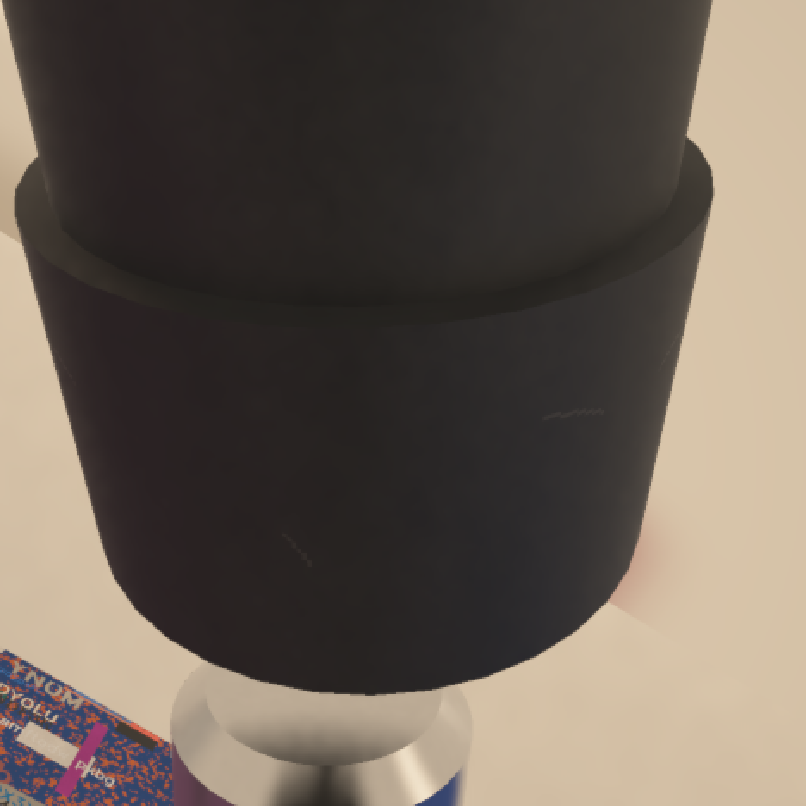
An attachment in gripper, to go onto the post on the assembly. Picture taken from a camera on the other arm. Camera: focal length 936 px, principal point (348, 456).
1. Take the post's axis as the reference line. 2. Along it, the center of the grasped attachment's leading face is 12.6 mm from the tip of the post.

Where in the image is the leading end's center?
(368, 484)
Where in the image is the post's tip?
(324, 683)
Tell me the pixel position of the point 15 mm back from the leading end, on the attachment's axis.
(362, 224)
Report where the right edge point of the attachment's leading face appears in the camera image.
(633, 483)
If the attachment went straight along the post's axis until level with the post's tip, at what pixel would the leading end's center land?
(356, 676)
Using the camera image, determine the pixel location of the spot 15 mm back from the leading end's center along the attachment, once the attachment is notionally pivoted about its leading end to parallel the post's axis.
(384, 200)
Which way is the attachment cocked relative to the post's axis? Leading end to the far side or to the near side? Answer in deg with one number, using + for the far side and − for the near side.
+15
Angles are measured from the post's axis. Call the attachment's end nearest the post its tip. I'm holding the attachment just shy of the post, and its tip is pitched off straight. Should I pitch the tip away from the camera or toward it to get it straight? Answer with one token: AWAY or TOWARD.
TOWARD
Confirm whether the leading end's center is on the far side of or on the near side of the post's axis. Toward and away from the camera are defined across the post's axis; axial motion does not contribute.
Far side
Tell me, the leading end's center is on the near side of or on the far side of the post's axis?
Far side
